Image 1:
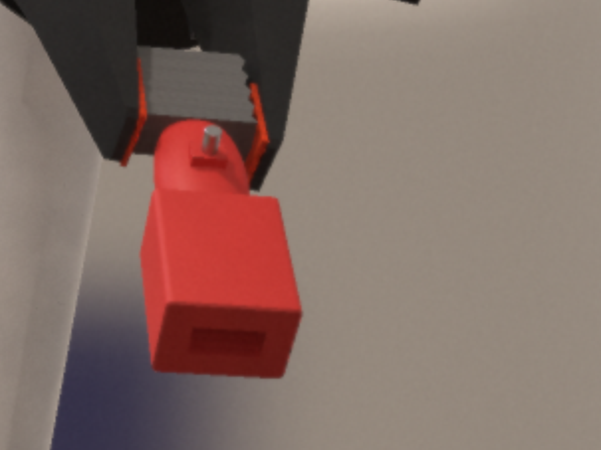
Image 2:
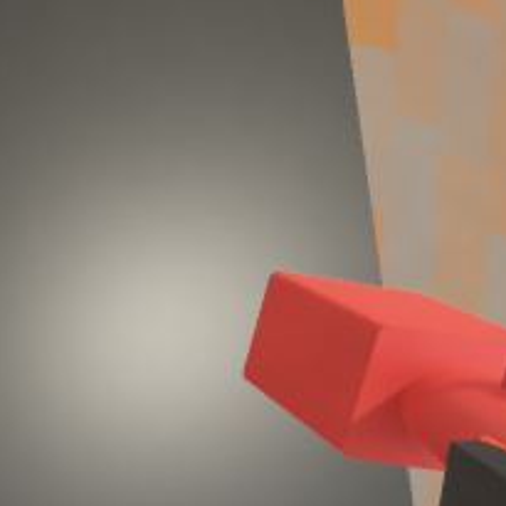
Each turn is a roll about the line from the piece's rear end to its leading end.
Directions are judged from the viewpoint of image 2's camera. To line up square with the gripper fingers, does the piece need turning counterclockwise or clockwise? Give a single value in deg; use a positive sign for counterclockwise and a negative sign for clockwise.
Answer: 9
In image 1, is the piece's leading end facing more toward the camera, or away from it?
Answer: toward
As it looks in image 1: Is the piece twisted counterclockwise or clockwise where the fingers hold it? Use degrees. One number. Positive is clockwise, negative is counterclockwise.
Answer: -9
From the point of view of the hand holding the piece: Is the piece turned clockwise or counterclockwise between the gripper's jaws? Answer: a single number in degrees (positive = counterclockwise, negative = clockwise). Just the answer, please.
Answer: -9
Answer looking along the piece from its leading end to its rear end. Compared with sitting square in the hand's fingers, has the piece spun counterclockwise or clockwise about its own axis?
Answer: counterclockwise
